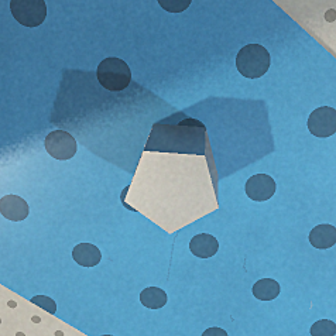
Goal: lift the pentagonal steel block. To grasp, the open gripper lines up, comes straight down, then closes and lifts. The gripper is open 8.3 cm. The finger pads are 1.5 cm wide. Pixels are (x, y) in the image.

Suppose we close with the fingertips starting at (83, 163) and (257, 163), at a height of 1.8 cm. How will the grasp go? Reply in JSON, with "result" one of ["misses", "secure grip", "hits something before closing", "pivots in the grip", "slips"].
{"result": "secure grip"}
